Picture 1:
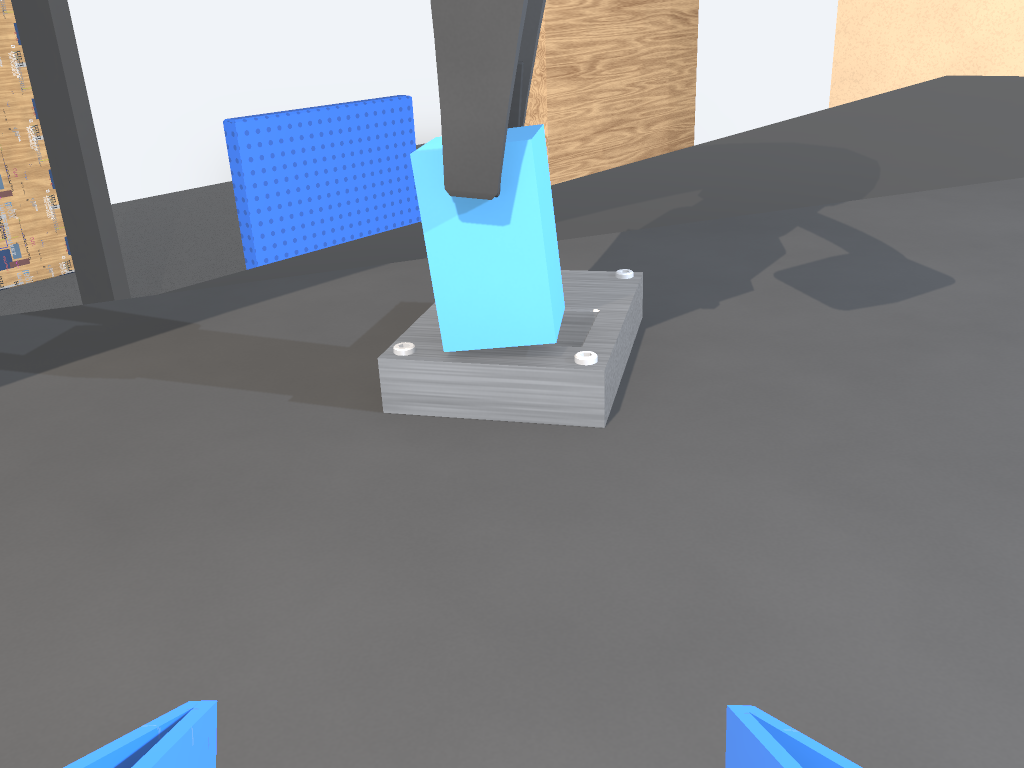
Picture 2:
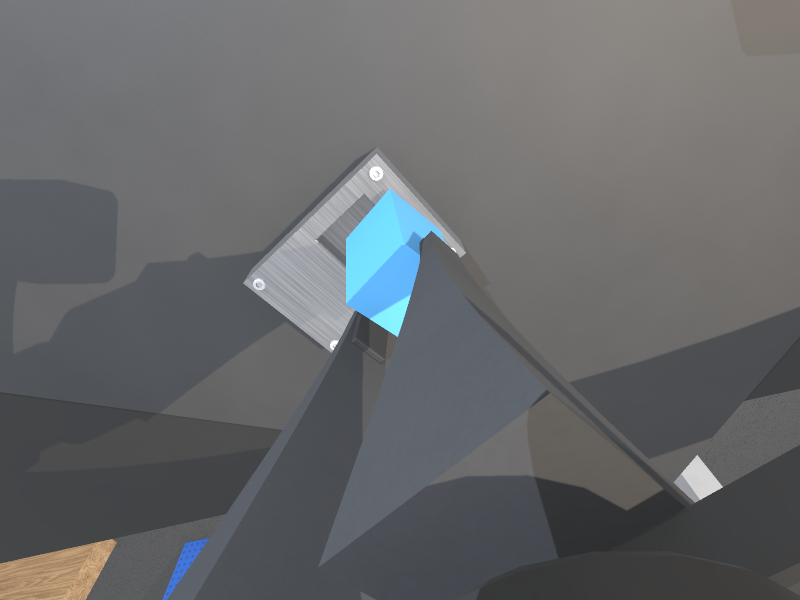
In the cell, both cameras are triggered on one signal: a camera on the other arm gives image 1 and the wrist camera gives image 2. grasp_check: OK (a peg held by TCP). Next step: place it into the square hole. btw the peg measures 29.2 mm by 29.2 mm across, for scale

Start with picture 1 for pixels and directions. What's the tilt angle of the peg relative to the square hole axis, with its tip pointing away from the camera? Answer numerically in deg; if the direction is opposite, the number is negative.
-1
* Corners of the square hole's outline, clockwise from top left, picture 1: (499, 306), (597, 310), (580, 346), (471, 341)
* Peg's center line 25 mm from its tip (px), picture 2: (399, 261)
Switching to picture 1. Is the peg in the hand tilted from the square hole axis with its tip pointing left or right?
Right
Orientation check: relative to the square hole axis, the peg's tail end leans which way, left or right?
Left
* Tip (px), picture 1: (507, 328)
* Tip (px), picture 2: (393, 234)
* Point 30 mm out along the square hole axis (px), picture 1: (533, 220)
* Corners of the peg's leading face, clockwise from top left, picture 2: (389, 188), (439, 229), (396, 274), (346, 238)
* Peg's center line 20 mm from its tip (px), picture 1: (496, 256)
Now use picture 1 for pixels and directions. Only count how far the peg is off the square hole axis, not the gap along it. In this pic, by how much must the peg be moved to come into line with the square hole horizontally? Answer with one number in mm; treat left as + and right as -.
-8 mm
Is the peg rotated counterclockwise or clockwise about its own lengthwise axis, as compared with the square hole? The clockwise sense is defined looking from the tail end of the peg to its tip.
Counterclockwise
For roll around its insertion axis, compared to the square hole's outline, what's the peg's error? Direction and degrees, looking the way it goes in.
Counterclockwise 6°
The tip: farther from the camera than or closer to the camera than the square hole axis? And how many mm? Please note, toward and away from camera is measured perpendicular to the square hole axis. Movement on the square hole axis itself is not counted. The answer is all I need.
11 mm closer
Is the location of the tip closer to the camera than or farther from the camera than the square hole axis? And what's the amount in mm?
11 mm closer
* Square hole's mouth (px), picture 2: (364, 241)
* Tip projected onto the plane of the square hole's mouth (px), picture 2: (392, 231)
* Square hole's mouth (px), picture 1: (536, 325)
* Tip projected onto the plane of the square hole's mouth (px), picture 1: (507, 340)
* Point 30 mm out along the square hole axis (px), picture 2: (361, 271)
